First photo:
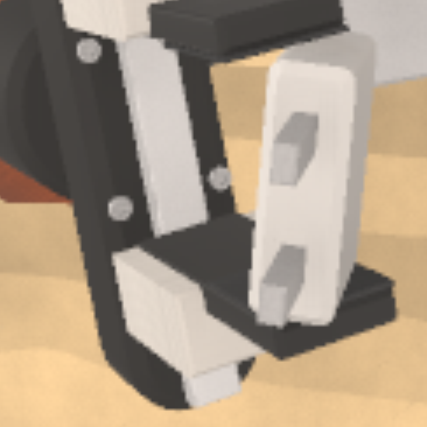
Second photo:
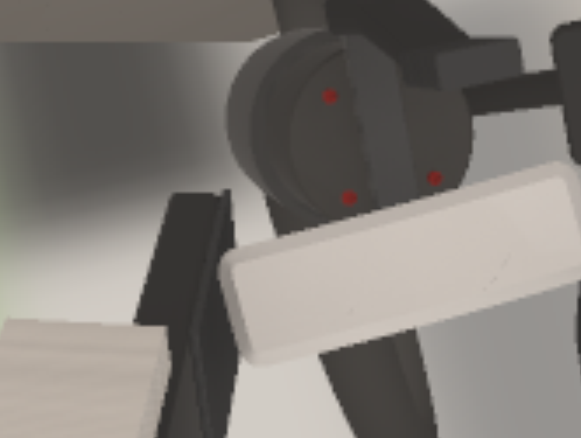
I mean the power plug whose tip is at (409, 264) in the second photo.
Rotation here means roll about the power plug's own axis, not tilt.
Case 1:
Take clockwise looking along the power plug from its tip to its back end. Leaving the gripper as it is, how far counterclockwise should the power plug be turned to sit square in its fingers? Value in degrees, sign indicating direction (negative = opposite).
15

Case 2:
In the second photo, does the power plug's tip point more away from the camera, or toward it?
Away

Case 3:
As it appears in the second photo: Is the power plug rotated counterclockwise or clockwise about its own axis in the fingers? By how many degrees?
15 degrees counterclockwise

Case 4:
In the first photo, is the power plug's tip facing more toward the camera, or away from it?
Toward

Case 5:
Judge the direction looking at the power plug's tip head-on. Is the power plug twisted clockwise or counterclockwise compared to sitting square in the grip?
Clockwise

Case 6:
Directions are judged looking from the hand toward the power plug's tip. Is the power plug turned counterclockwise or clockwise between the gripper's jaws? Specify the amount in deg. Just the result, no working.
15 degrees counterclockwise
